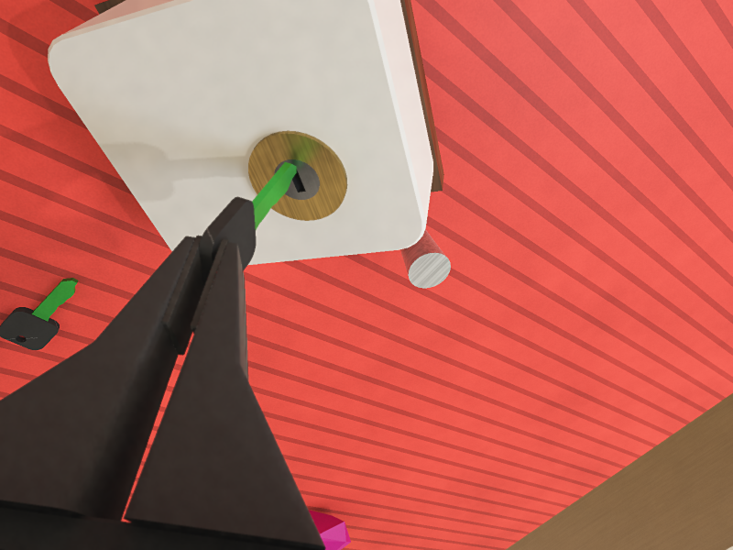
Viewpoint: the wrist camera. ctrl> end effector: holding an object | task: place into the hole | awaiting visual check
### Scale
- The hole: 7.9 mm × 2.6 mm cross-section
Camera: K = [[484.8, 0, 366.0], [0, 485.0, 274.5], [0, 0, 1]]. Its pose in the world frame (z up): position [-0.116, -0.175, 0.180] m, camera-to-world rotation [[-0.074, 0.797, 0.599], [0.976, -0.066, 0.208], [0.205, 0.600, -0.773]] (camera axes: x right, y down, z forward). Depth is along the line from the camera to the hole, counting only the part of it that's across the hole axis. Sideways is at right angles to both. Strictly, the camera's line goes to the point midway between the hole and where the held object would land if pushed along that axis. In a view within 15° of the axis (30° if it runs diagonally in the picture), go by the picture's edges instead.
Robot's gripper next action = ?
Tilt the object's back end 7 deg right and 4 deg closer to the camera, pivoting on its tip. Roll it 23 deg counterclockwise, as seen from its back end. Move the object 2 mm right and 3 mm farther from the camera. Then push it straight in.
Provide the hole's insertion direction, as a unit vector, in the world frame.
[-0.13, 0.36, -0.92]
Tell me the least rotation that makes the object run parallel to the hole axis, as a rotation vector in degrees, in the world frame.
[-8, -1, 1]
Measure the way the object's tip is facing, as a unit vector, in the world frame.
[-0.14, 0.48, -0.86]
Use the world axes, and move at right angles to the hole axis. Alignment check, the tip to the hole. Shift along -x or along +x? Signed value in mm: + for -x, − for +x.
-4
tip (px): (292, 168)
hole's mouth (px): (296, 180)
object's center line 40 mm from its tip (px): (218, 261)
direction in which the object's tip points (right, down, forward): [0.31, -0.66, 0.68]
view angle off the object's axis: 41 deg
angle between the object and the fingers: 16 deg
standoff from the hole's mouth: 0 mm
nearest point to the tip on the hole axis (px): (296, 180)
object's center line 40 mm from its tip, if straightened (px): (242, 265)
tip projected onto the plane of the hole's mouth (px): (293, 168)
